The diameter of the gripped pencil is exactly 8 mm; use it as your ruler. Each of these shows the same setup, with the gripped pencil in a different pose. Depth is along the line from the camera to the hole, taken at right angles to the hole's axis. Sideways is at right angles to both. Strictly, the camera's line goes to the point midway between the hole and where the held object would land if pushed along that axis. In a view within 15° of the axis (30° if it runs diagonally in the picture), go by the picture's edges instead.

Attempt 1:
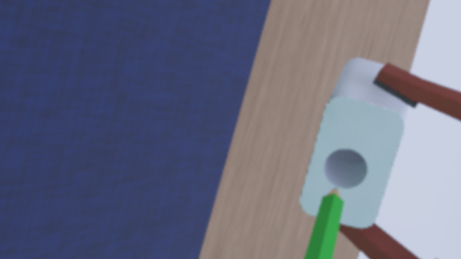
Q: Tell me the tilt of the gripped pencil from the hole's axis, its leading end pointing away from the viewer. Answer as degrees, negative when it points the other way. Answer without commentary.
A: 8
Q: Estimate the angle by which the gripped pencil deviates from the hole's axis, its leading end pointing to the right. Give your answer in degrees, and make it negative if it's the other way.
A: -1
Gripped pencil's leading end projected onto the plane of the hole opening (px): (345, 157)

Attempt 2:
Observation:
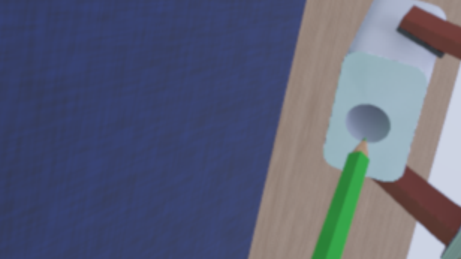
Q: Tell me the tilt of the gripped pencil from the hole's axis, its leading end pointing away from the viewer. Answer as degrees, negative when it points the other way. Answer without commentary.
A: 8
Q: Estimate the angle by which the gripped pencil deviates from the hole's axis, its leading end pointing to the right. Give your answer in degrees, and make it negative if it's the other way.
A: -1
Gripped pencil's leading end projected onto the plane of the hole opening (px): (373, 116)

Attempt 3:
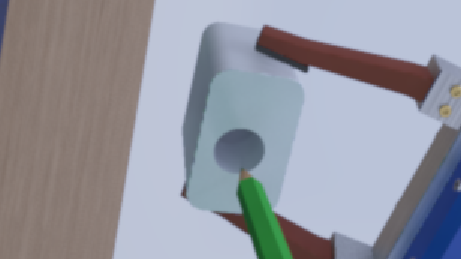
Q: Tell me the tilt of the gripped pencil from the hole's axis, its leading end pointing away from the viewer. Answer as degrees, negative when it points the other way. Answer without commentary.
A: 5
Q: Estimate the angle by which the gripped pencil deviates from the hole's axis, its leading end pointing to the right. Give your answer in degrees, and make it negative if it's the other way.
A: -3
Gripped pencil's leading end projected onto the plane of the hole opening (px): (242, 168)

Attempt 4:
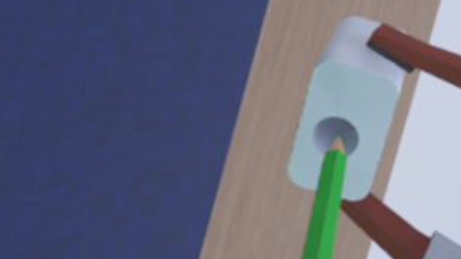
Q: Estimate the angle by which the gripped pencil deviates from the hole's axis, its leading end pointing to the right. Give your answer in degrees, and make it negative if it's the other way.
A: -5
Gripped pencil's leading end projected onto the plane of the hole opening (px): (344, 124)

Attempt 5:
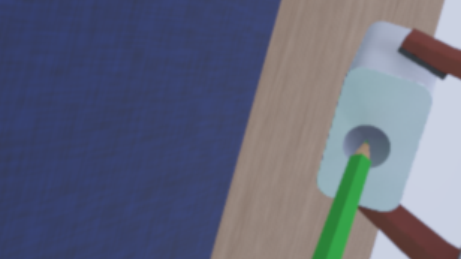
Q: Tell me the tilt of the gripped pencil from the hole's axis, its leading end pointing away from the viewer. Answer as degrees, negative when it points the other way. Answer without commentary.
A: 0
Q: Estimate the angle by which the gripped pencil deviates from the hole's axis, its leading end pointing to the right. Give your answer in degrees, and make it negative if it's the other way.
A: 0
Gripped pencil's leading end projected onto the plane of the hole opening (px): (367, 140)

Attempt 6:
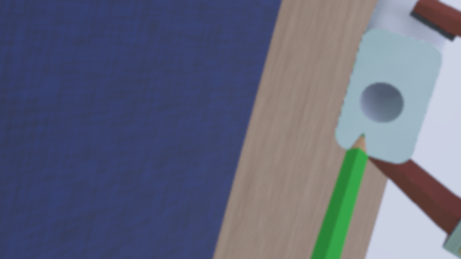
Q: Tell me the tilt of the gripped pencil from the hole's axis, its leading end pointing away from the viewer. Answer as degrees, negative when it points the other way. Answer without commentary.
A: 0
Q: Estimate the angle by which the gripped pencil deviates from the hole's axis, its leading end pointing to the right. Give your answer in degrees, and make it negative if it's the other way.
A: 0
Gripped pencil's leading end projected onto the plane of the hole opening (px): (373, 102)

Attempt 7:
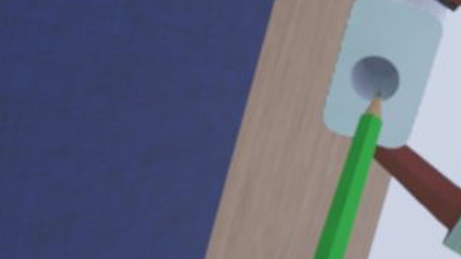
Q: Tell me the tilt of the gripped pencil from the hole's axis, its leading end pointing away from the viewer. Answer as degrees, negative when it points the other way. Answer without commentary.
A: -12
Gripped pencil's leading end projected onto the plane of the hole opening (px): (380, 90)

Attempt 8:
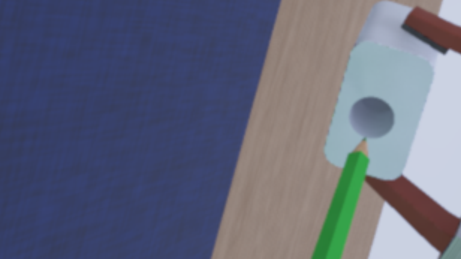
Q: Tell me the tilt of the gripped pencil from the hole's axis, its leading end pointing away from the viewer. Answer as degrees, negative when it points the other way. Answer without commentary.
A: 0
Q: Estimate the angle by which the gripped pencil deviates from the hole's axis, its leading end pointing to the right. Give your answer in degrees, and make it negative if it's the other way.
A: 0
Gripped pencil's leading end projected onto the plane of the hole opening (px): (371, 117)
